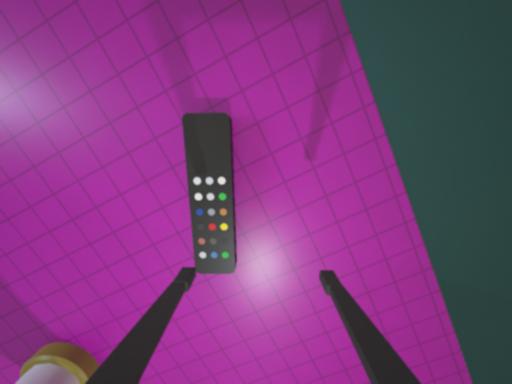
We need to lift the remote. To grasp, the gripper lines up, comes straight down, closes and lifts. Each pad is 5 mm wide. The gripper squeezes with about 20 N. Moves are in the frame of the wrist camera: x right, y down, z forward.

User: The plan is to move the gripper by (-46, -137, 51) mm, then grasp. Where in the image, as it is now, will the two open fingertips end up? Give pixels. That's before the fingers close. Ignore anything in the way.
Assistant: (163, 104) and (252, 105)

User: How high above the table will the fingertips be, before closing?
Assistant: 10 mm

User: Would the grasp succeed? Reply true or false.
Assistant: false
